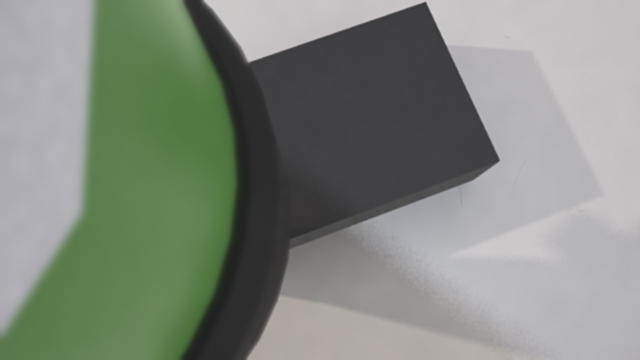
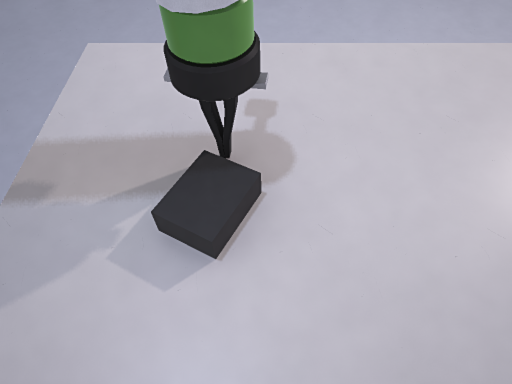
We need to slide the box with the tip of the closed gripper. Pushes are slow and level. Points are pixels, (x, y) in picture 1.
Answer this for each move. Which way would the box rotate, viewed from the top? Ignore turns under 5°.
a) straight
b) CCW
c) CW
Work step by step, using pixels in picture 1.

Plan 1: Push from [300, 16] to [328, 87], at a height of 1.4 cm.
Center of mass: [347, 131]
The line of the push goes through the center of mass.
That leaves almost no lever to turn it.
Answer: a
